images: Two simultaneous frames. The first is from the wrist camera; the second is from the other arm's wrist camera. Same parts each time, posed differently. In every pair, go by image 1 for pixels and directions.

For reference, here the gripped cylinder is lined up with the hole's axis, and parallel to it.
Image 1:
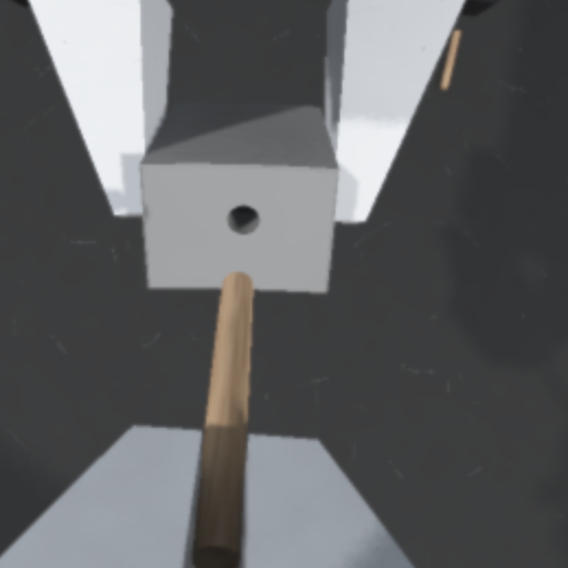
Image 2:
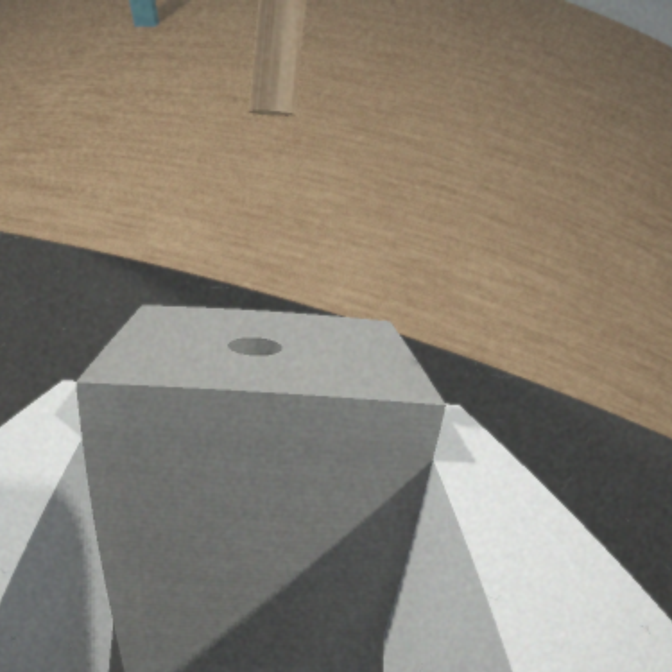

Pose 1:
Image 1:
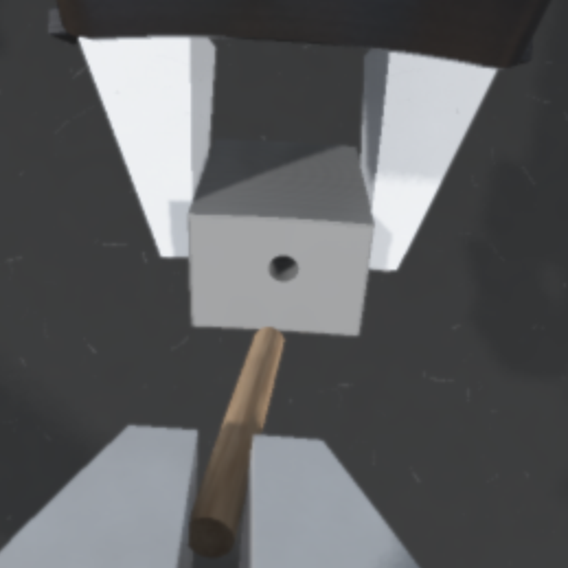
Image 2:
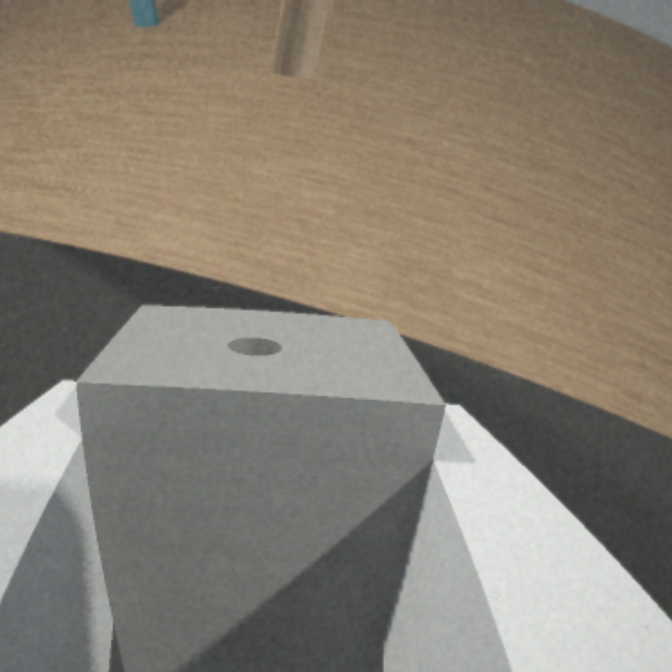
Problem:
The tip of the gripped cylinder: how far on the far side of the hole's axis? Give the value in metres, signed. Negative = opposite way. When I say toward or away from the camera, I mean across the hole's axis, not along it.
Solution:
-0.0024
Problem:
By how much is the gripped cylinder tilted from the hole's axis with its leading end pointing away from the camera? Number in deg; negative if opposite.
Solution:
15
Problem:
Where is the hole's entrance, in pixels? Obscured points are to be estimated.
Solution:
(283, 268)
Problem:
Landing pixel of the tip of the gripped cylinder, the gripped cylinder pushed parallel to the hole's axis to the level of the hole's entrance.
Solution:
(274, 256)

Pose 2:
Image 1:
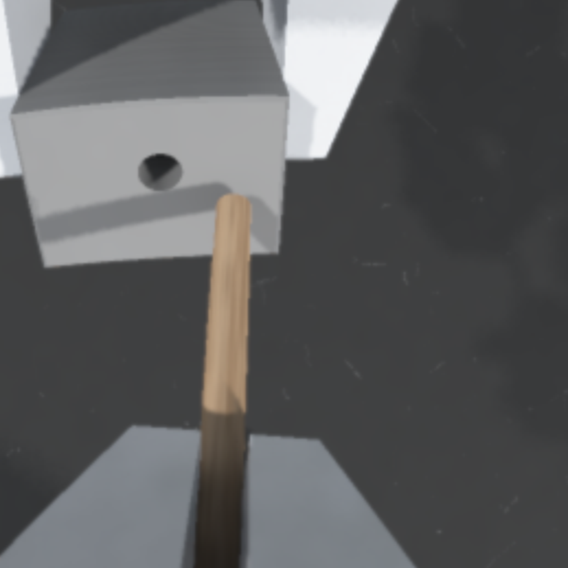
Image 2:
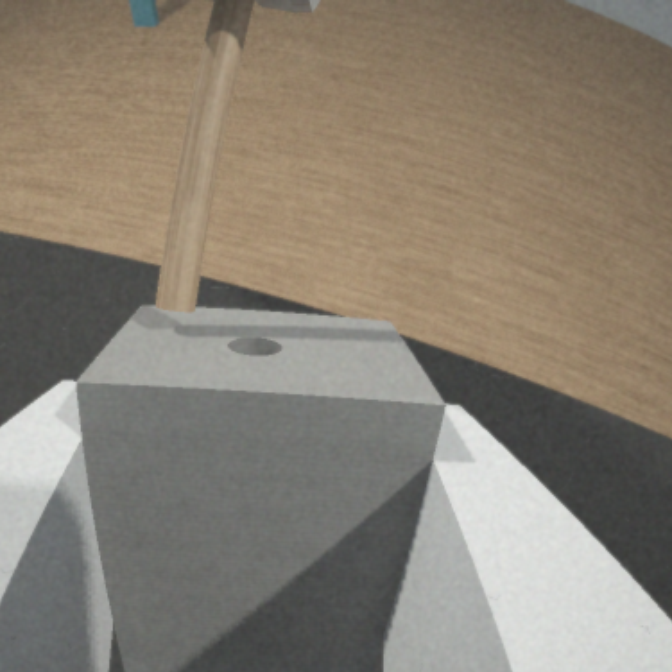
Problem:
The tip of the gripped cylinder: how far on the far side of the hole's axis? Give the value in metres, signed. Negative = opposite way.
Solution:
0.0043
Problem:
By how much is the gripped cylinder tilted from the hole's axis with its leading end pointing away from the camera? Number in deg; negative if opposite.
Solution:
-10
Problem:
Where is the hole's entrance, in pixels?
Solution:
(160, 172)
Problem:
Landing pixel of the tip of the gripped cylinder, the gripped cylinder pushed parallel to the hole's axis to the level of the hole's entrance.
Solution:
(232, 196)

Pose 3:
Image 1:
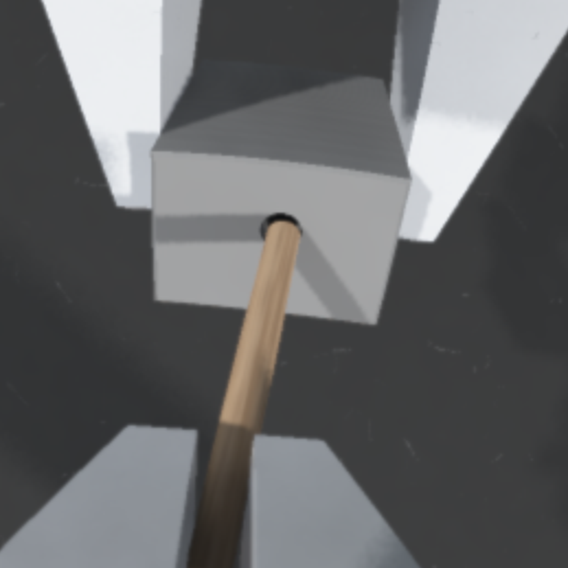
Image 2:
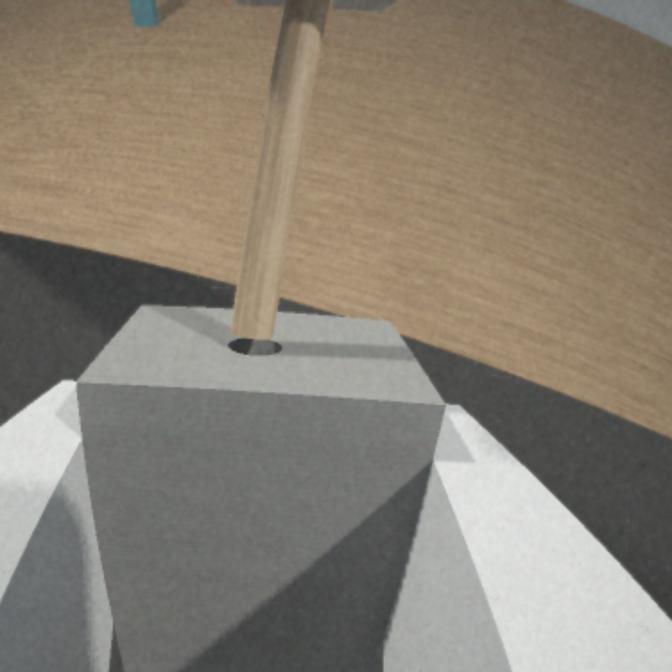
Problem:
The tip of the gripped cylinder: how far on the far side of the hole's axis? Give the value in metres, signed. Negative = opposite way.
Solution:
-0.0002
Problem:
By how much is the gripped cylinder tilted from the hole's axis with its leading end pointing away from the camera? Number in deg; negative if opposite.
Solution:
-9
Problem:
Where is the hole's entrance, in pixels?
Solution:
(281, 230)
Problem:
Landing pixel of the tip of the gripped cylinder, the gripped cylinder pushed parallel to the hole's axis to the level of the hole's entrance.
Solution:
(284, 229)

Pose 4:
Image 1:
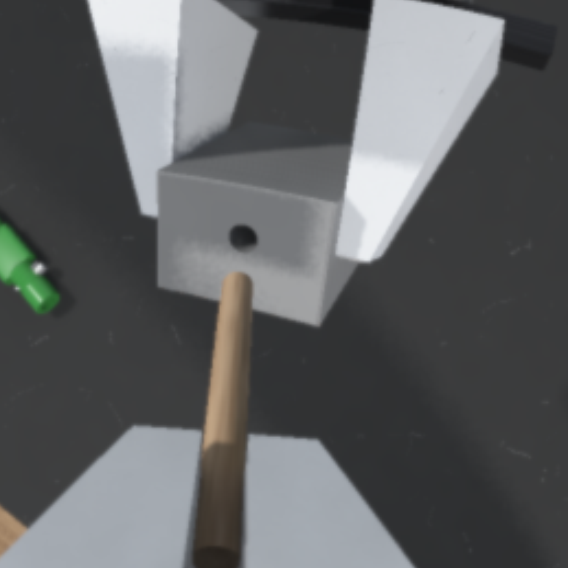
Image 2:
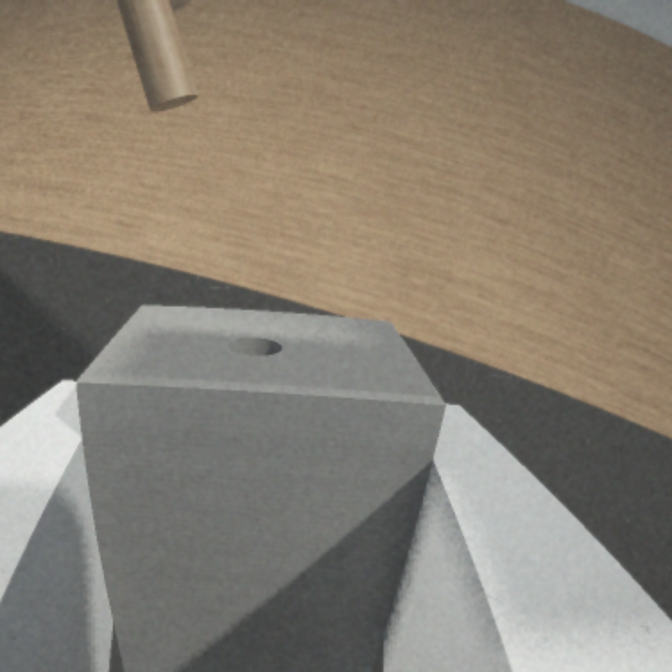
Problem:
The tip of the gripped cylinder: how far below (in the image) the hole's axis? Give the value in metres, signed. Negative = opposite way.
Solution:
-0.0031
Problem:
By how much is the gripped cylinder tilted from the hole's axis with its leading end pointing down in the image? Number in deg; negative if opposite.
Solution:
-3
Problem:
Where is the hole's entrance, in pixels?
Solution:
(243, 238)
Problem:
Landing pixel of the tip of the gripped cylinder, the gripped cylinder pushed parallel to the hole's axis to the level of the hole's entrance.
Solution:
(290, 229)

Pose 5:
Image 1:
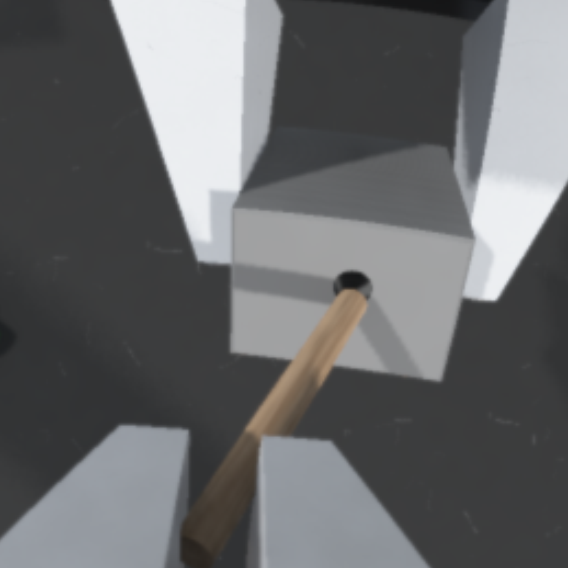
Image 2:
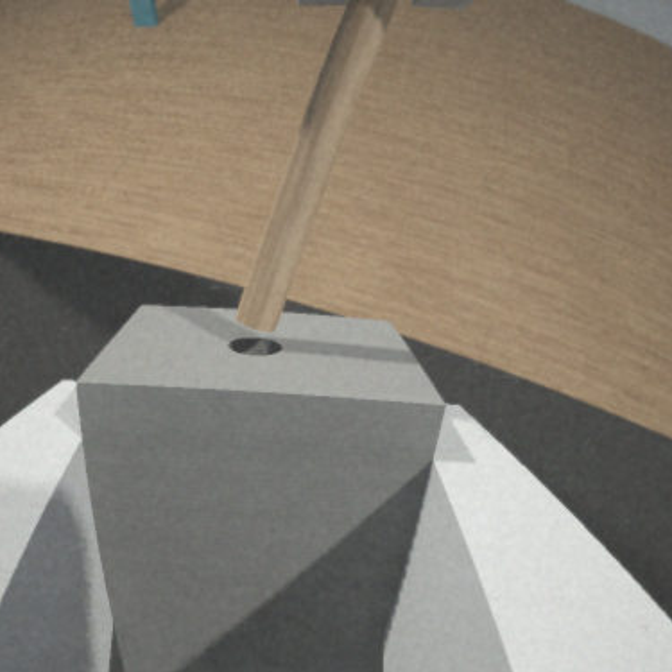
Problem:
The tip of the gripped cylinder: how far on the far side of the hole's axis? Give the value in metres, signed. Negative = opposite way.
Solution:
0.0013
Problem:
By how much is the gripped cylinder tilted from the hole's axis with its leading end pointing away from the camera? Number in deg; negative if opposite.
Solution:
1
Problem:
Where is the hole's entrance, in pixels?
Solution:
(352, 287)
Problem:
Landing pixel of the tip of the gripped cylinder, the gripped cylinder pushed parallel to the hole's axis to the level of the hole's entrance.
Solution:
(352, 295)
